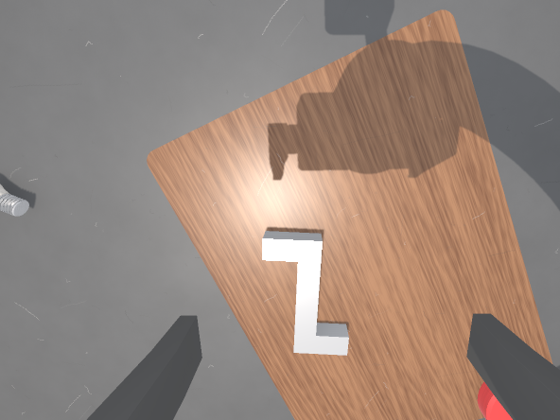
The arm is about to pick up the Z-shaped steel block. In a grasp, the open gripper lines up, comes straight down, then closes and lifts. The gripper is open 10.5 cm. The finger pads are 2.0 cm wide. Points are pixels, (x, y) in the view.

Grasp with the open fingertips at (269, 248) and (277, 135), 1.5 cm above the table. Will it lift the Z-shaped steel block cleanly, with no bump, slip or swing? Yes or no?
No
